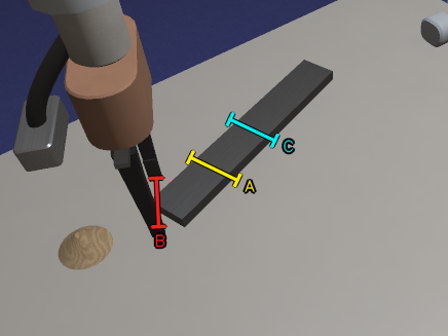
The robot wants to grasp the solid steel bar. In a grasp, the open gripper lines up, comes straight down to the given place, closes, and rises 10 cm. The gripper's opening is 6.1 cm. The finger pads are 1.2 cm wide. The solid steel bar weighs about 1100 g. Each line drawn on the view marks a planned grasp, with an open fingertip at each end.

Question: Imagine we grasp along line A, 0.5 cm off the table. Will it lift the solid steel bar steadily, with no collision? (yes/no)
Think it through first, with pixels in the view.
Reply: Open fingertips: [190, 157] and [237, 180]
Way in: clear.
The fingers overlap it by 0.7 cm from their tips.
Width at the pads: 4.1 cm
Once gripped, the pads press on it head-on.
Weight: about 1100 g
Center of mass: [251, 133], 6.1 cm horizontally from the middle of where it's gripped
That's more twist than the pads can resist.
Answer: no
